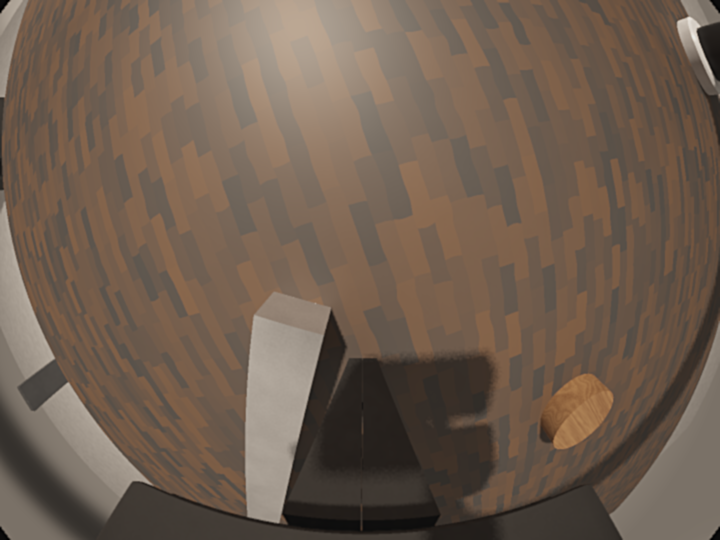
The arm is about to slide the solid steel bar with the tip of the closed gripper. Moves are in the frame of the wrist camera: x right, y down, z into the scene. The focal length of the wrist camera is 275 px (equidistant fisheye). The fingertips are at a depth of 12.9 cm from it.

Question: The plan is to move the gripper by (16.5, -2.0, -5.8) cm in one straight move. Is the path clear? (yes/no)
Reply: yes
